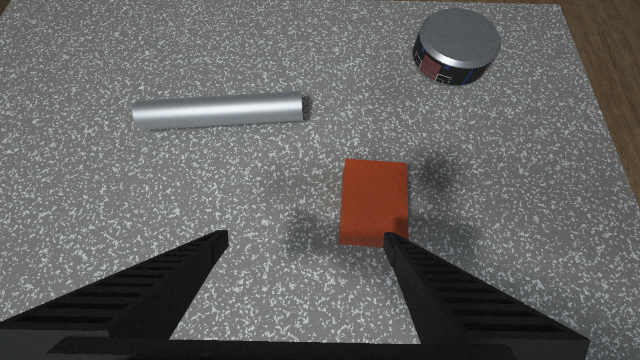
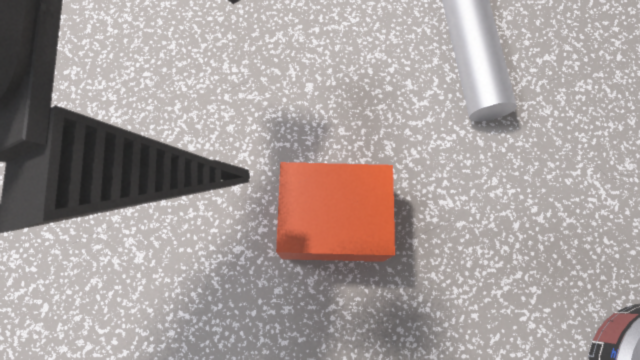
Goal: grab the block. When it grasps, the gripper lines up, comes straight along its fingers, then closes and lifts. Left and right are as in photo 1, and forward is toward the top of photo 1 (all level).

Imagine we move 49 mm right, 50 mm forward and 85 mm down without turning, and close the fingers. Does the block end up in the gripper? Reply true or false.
true

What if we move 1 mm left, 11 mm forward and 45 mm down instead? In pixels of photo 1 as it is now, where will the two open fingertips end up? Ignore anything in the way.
[248, 234] and [368, 235]

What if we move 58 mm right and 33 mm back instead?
[333, 302] and [503, 305]

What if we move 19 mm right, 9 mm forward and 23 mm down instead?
[270, 229] and [404, 231]

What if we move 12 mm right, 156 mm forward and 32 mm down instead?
[274, 64] and [374, 64]
